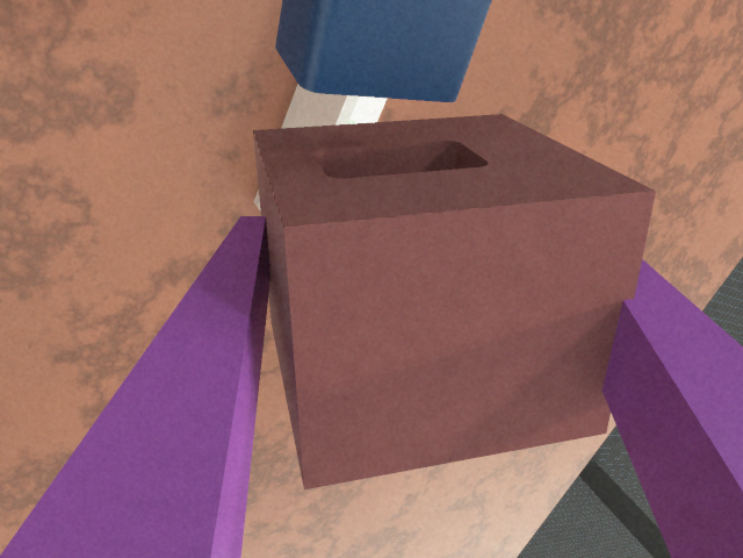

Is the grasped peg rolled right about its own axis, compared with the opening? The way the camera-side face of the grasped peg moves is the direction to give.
Yes
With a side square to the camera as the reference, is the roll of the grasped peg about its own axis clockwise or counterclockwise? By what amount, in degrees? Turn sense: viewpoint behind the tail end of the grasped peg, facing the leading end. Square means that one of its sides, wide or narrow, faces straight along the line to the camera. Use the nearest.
Counterclockwise, 27 degrees
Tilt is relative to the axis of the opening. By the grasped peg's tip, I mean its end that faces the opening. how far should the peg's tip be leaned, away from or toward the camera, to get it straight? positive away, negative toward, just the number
-12°
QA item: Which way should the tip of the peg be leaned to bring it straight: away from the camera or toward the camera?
The tip should be leaned 12° toward the camera.
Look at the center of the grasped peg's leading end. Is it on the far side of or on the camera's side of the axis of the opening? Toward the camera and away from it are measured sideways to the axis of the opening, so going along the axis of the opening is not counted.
Camera's side
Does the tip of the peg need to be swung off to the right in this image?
Yes.
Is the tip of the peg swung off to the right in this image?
No.
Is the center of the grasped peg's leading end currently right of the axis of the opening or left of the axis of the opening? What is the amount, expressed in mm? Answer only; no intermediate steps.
Left, 4 mm
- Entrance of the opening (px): x=398, y=157
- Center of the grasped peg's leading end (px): x=366, y=72
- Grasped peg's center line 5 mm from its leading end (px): x=377, y=32
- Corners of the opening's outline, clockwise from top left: x=311, y=150, x=455, y=139, x=494, y=166, x=328, y=179
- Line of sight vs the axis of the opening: 74 degrees
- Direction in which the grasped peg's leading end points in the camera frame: [-0.25, 0.75, 0.62]
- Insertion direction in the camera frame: [0.01, 0.89, 0.45]
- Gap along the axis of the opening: 11 mm
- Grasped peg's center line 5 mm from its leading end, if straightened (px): x=366, y=29
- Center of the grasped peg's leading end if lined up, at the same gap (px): x=399, y=71
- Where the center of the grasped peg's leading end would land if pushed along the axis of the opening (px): x=367, y=159
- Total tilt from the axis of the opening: 19 degrees
